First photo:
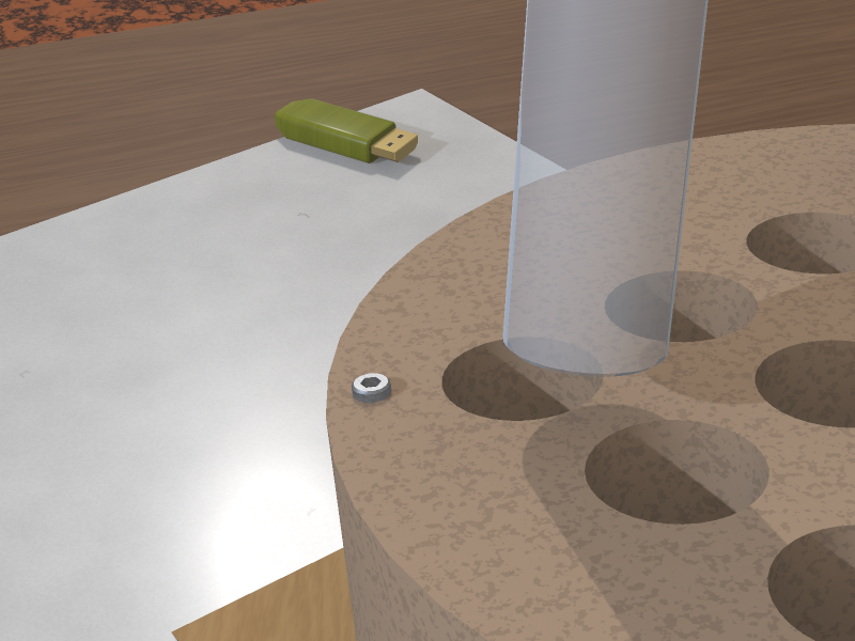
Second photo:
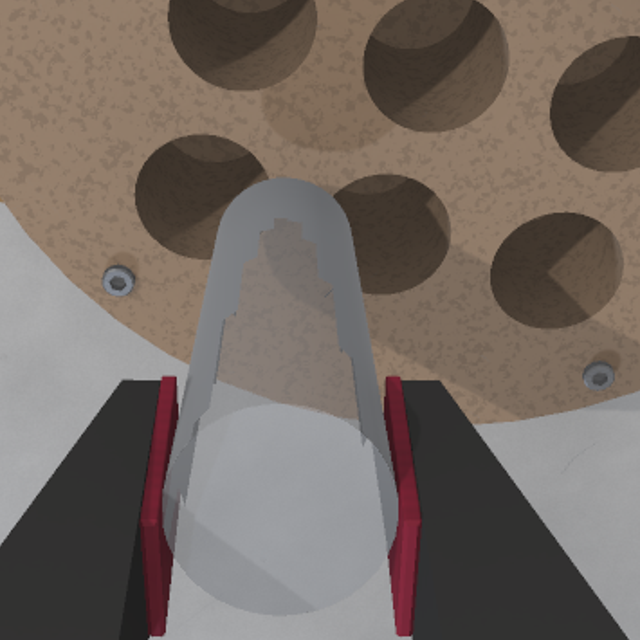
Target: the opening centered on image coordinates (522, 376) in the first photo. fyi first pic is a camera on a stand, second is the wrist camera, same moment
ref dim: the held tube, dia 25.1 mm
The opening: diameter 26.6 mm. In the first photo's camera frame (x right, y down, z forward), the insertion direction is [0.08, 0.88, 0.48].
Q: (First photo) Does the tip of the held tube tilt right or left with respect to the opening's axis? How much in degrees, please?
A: 7° left
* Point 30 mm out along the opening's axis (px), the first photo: (512, 210)
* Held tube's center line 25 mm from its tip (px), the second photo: (283, 283)
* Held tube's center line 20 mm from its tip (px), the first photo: (596, 222)
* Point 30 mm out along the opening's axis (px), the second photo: (194, 274)
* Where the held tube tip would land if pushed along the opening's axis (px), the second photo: (284, 214)

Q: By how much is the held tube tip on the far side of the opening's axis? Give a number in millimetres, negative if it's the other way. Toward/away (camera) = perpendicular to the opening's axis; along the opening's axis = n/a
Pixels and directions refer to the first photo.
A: -12
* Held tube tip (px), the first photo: (584, 349)
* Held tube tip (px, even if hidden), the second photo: (284, 242)
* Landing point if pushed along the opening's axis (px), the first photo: (586, 414)

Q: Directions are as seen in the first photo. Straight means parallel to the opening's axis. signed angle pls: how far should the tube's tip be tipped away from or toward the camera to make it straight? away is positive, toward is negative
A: +9°
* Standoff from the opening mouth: 12 mm
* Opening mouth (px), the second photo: (203, 198)

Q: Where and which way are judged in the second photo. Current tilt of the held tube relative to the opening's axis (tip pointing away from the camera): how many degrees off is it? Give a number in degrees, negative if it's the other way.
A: 12

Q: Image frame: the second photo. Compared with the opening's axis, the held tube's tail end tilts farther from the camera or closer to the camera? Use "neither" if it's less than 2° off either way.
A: Closer
